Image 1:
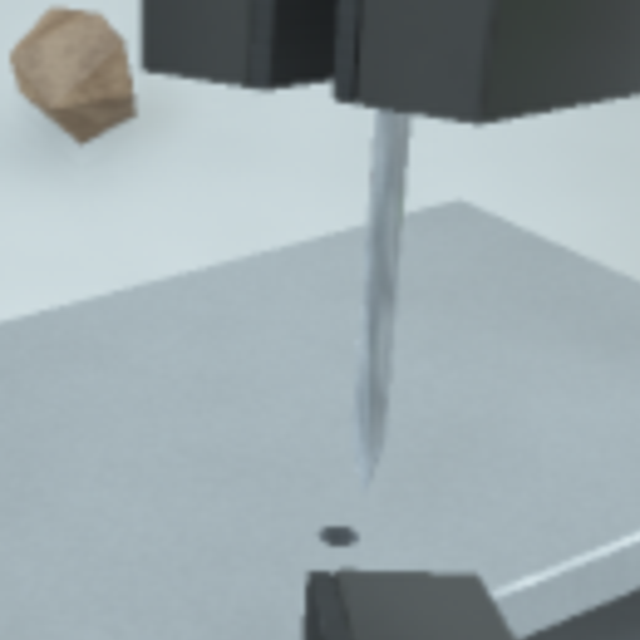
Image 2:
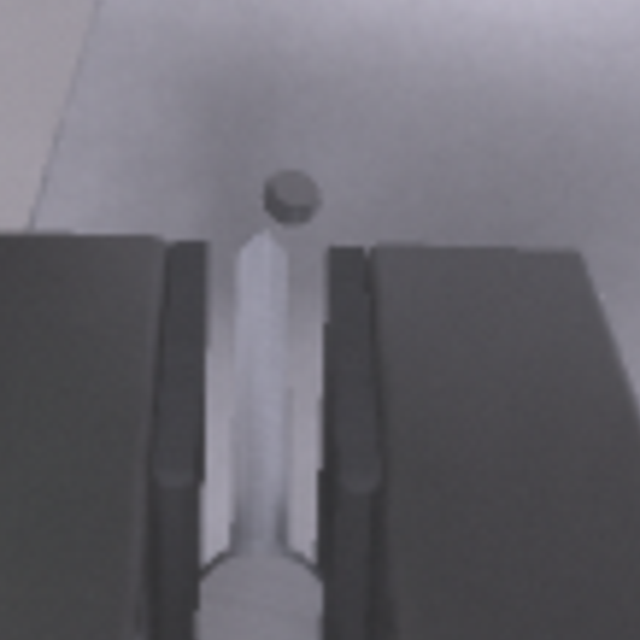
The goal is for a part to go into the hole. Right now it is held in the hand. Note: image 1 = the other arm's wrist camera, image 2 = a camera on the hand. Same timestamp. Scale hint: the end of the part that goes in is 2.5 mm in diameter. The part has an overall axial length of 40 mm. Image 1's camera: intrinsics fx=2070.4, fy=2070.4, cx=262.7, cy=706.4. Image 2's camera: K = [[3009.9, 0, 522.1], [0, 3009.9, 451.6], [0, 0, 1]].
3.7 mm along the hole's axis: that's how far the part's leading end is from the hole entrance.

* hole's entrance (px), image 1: (338, 536)
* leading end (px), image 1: (364, 490)
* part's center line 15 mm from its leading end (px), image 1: (379, 286)
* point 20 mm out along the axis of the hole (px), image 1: (355, 281)
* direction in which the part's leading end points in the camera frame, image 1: [-0.05, 0.91, 0.41]
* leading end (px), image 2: (262, 235)
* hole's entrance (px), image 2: (291, 197)
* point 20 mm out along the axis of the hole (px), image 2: (256, 288)
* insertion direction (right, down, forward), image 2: [0.01, -0.29, 0.96]
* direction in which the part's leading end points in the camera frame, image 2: [-0.07, -0.43, 0.90]
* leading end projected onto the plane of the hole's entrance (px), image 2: (269, 220)
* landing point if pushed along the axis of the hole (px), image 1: (361, 534)

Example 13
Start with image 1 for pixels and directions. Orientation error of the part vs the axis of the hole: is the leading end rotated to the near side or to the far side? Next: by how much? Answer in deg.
10° to the near side

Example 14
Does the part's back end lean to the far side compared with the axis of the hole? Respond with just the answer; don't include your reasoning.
yes

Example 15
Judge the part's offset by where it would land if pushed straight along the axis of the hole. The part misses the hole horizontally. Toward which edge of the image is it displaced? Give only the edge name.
right

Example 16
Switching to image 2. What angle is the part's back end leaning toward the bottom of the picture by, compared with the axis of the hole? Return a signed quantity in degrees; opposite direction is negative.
9

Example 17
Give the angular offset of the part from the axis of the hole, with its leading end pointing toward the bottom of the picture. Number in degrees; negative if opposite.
-9
